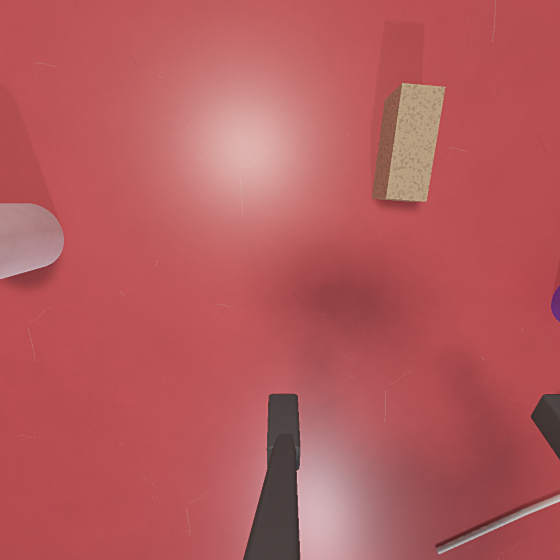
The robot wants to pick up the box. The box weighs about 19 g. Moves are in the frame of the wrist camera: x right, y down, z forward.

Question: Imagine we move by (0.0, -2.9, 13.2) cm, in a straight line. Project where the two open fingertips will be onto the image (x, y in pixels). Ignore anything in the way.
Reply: (288, 301) and (405, 301)

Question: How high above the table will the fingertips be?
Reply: 3.4 cm

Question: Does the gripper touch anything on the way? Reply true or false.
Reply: false
